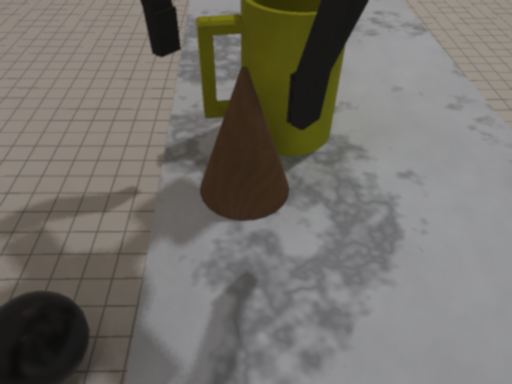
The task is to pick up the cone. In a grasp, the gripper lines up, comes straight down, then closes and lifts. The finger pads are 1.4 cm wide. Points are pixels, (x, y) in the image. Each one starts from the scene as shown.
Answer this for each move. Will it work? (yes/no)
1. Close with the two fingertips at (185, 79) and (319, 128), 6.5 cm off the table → yes
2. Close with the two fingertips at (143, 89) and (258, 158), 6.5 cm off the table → no
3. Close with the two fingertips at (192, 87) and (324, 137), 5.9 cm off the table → yes
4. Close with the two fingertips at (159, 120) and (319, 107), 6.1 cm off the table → yes
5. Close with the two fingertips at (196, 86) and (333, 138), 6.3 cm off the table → yes
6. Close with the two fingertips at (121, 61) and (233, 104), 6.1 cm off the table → no
